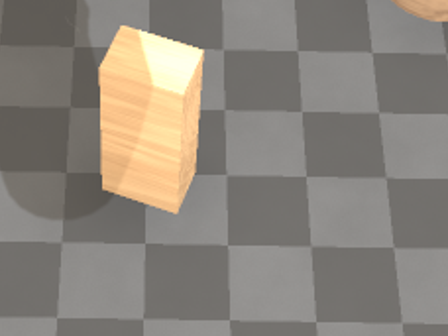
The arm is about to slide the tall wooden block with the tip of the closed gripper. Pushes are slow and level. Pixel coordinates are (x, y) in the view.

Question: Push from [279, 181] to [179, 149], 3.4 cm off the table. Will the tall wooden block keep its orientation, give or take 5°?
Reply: Yes

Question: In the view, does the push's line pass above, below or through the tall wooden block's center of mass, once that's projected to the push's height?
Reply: Through it

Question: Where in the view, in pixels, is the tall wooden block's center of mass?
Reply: [150, 123]
